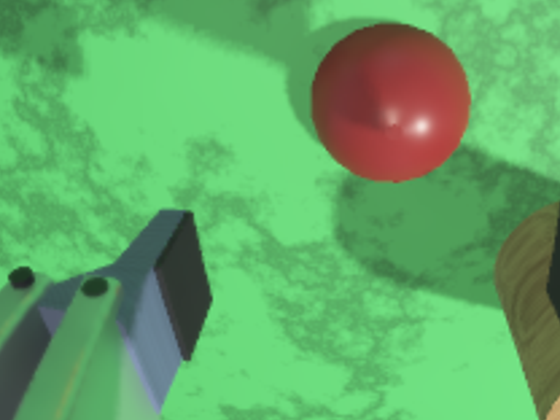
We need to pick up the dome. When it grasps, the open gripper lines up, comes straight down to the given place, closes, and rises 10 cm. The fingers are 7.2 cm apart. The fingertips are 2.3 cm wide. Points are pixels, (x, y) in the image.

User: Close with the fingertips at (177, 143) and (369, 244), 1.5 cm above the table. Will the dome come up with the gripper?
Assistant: No.
